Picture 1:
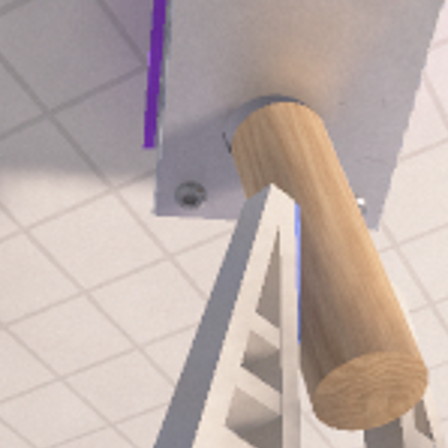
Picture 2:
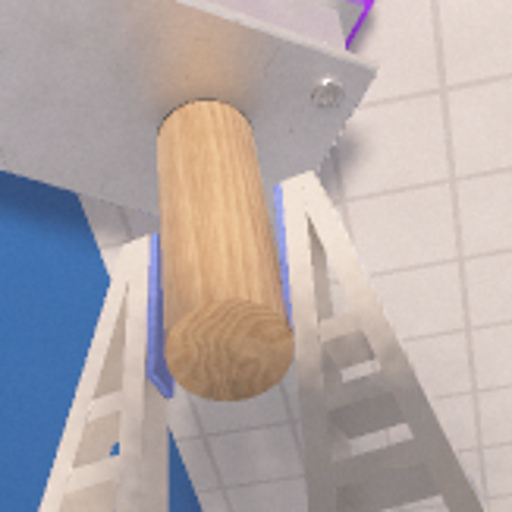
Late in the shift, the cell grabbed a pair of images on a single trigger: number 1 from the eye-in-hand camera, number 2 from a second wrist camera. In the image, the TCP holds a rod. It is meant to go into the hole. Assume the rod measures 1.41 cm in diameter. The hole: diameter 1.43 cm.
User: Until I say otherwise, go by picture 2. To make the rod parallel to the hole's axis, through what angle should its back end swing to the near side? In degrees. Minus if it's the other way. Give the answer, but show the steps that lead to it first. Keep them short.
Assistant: If it were straight, the rod would be seen about 37° from end-on
It's seen about 28° from end-on
Its back end leans 37 - 28 = 9° to the near side, so its tip points to the far side
Final answer: -9
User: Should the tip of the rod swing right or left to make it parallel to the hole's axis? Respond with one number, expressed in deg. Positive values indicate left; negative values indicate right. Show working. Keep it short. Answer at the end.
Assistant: Tip at [205, 145]
30 mm back along its center line: [219, 260]
If it were straight, that would be at [212, 291]
The difference has a component of 8.4 px right
At about 8.12 px/mm, that's 8.4 / 8.12 = 1.0 mm
Its back end leans asin(1.0 / 30) = 2° that way, so its tip points left
Final answer: -2
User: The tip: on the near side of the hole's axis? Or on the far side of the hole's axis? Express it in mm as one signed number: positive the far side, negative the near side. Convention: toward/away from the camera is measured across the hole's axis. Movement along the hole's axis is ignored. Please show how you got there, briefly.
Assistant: Picture 2: tip at [205, 145], hole at [205, 140]
Picture 1: tip at [278, 142], hole at [272, 134]
Let g be the gap along the axis, d the offset away from picture 2's camera, and s the offset to the right in picture 2
s ≈ 0.0 mm
In picture 2 it looks 0.7 mm out along the axis: 0.6 g + 0.8 d = 0.7
In picture 1 it looks 0.7 mm across the axis (right is positive): -0.98 d + 0.21 s = 0.7
Solving: g = 2.1 mm, d = -0.7 mm
Final answer: -0.7
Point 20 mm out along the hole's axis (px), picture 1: [281, 227]
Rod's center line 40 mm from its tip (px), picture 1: [352, 342]
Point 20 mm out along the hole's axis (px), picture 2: [209, 231]
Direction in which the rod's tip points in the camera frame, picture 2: [-0.04, -0.54, 0.84]
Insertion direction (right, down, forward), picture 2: [-0.01, -0.67, 0.74]
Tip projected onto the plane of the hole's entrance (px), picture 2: [205, 136]
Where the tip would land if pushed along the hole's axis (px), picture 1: [277, 133]
